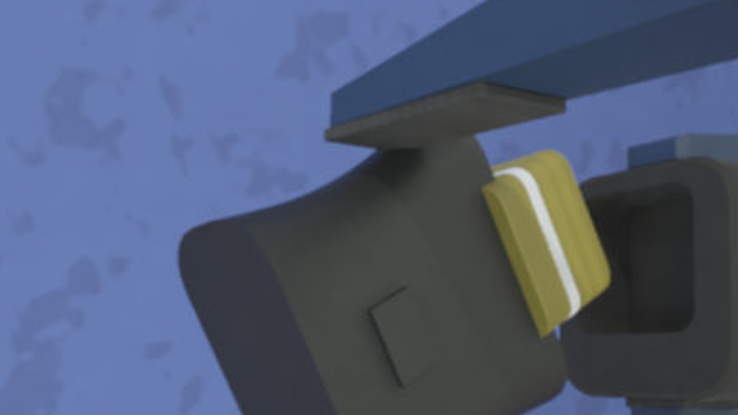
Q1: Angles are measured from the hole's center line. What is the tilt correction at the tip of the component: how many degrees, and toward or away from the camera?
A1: 12.6° toward the camera

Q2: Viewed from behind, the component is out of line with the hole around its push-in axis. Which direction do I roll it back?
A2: Clockwise

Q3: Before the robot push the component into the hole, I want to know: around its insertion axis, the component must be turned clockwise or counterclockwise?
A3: Clockwise

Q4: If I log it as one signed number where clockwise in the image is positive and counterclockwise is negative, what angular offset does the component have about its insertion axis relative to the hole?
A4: -3.7°

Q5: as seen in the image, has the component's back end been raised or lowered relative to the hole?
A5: it's been lowered.

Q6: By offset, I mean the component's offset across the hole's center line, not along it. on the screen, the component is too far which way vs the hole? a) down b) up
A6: b

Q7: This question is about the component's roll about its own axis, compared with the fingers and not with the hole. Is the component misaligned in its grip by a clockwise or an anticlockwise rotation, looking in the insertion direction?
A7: Anticlockwise

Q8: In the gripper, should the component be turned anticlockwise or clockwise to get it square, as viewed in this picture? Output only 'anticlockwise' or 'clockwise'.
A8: clockwise

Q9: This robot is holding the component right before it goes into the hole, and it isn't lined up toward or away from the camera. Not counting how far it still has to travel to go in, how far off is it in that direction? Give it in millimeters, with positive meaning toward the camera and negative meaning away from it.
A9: -0.8 mm

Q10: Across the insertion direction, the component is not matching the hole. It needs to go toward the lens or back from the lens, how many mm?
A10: Toward the lens, 0.8 mm.

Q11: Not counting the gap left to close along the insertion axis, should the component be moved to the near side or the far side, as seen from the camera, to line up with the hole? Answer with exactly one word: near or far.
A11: near
